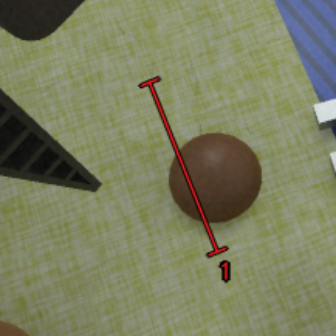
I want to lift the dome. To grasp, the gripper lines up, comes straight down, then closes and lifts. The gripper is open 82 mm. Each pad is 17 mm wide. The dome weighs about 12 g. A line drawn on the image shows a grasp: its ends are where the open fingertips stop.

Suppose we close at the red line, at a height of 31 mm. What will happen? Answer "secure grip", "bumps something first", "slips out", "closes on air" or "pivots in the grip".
closes on air
